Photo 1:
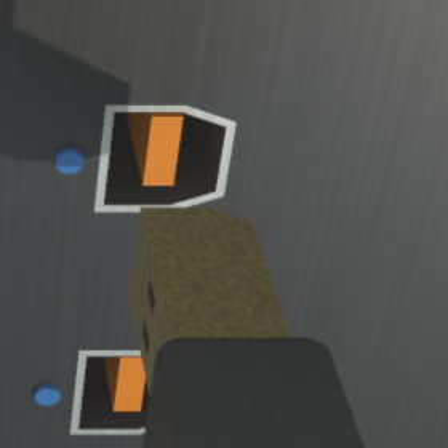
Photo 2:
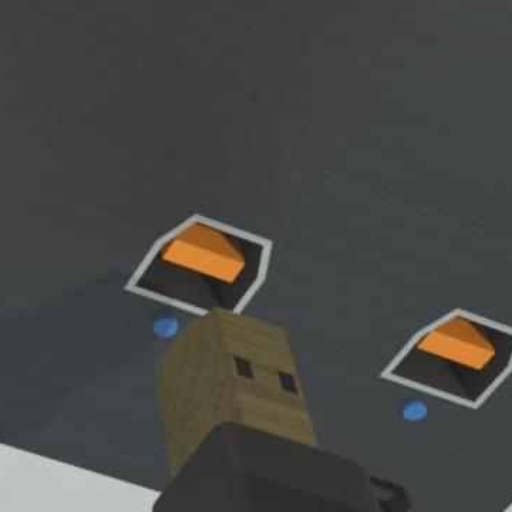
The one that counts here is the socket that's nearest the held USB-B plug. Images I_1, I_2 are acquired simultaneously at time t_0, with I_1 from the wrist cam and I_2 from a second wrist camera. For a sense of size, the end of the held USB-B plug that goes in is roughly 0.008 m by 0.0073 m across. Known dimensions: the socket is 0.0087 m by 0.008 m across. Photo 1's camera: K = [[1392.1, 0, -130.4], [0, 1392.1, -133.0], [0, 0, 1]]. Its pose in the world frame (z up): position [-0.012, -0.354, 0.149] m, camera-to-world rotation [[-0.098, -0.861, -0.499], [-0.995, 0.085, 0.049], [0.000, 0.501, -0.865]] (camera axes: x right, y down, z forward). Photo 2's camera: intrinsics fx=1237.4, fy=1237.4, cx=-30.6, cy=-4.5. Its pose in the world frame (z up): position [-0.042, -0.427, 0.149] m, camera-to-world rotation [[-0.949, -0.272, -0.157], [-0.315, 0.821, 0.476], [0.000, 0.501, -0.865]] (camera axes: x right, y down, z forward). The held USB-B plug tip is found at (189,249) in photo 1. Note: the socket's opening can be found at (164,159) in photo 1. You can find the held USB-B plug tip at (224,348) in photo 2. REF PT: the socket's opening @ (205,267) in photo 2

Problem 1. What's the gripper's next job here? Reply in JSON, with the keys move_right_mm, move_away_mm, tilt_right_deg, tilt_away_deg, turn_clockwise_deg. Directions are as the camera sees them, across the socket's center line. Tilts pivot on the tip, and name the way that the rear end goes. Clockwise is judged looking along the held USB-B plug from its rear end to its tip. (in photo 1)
{"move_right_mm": 0.0, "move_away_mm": 0.0, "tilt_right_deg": 0, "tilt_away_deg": 0, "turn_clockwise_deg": 0}
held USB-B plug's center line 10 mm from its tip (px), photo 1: (222,373)
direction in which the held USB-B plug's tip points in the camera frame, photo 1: [0.00, -0.50, 0.87]
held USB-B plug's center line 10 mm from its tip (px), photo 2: (251,459)
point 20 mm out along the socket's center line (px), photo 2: (254,475)
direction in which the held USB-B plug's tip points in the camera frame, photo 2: [0.00, -0.50, 0.87]
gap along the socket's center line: 8.7 mm
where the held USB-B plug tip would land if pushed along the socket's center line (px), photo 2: (205,267)
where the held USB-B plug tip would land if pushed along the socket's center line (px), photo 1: (165,159)
